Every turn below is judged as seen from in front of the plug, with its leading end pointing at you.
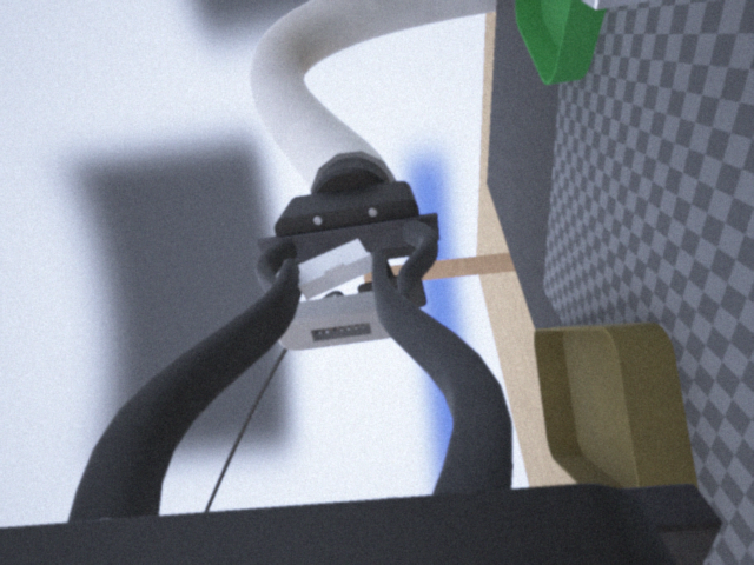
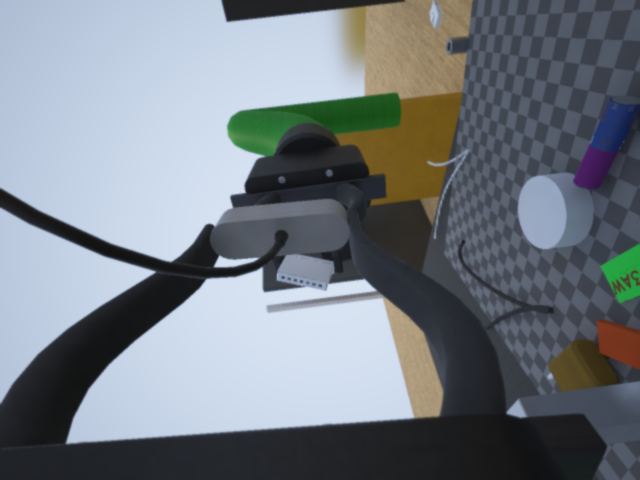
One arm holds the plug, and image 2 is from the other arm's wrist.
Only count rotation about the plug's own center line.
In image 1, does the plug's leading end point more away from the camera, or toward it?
away
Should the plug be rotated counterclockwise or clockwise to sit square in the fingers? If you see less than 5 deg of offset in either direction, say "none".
counterclockwise
